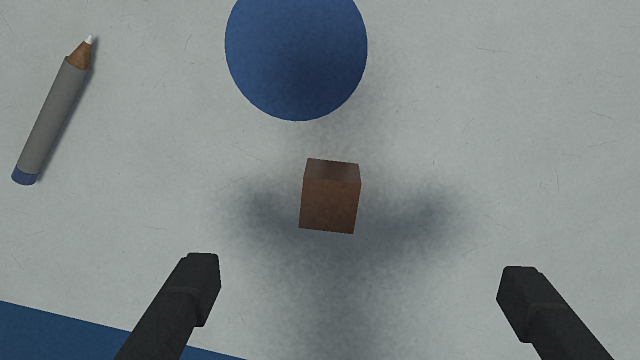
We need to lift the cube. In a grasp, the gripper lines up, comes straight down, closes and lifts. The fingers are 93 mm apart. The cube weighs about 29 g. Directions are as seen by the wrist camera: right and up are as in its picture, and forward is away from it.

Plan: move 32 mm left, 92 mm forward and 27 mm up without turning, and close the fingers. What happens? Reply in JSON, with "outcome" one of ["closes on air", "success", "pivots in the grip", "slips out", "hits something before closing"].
{"outcome": "success"}

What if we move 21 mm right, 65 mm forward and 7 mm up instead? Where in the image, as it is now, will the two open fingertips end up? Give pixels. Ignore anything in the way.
(294, 227) and (478, 234)

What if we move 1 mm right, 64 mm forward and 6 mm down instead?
(256, 252) and (440, 260)

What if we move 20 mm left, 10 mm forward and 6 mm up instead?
(173, 247) and (430, 258)

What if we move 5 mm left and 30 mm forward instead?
(228, 253) and (452, 263)

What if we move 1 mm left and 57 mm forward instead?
(250, 242) and (440, 250)

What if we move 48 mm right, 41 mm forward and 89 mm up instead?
(352, 49) and (563, 54)

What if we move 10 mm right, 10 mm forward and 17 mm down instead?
(256, 311) and (514, 323)
